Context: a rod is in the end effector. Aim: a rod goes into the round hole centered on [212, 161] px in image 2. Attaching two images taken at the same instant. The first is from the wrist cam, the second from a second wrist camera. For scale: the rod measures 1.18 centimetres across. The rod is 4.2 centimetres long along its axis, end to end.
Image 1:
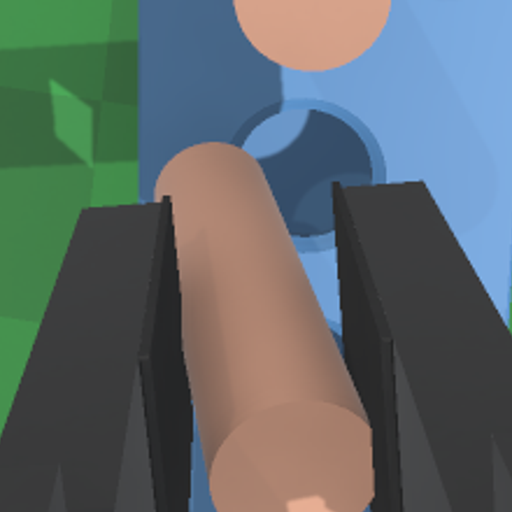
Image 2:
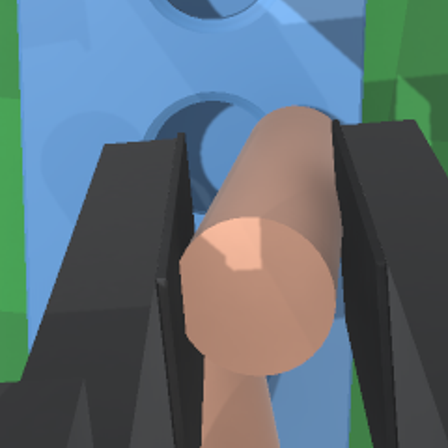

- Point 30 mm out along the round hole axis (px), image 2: x=233, y=286
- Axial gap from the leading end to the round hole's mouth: 2.5 mm
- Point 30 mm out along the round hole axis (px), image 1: x=303, y=302
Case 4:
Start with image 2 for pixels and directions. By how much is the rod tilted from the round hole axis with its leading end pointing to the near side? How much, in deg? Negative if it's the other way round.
-10
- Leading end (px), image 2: x=296, y=156
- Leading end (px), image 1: x=210, y=194
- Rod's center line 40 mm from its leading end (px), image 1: x=290, y=454
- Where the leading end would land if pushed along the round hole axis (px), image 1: x=212, y=186
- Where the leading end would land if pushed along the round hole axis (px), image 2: x=293, y=149
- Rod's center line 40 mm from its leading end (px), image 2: x=256, y=286
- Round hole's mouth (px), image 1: x=304, y=176
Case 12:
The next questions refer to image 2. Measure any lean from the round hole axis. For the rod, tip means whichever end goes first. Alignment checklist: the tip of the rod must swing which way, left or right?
left
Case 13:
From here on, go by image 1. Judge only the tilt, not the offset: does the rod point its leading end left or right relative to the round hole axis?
Left
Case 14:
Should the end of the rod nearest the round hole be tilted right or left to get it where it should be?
right
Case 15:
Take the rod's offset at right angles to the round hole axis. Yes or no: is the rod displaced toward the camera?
No
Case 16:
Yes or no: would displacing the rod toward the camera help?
Yes
